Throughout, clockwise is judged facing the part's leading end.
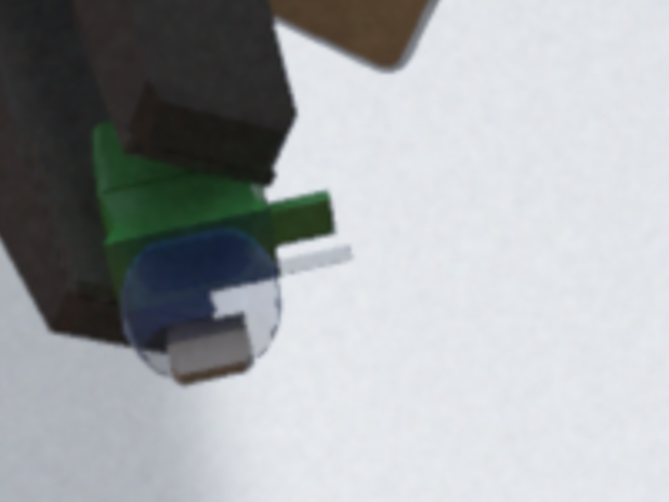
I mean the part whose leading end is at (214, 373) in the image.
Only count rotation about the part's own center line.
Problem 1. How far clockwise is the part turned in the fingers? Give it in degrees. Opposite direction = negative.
-32
